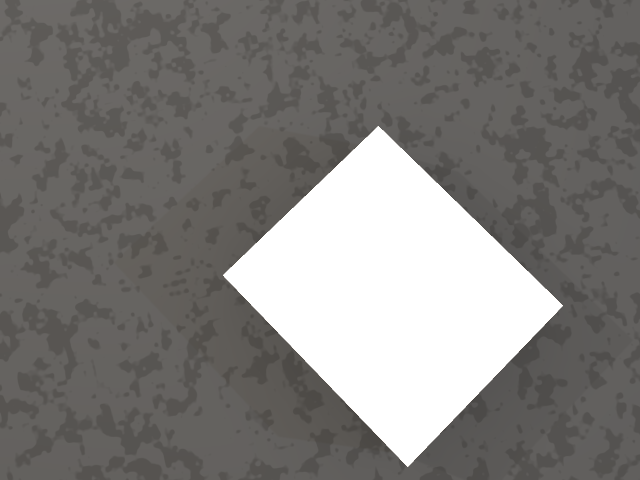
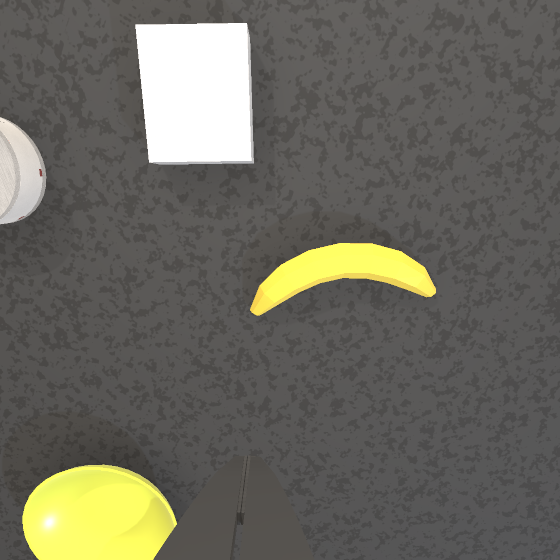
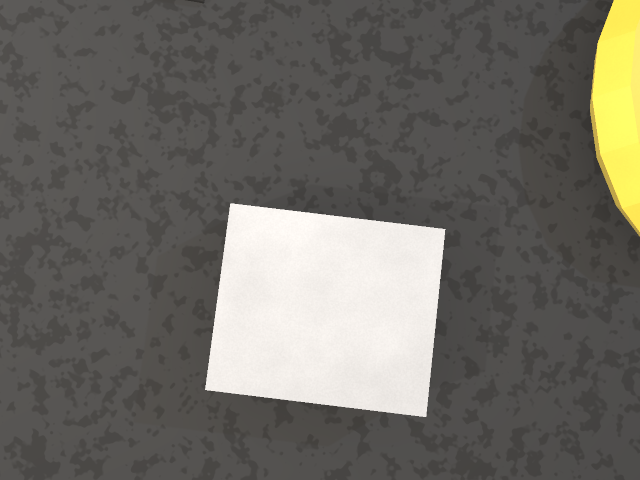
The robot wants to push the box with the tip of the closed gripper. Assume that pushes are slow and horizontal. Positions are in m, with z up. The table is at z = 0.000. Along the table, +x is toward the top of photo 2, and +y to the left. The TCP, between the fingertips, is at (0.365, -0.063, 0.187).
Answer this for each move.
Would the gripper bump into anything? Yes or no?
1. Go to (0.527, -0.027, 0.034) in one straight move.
No
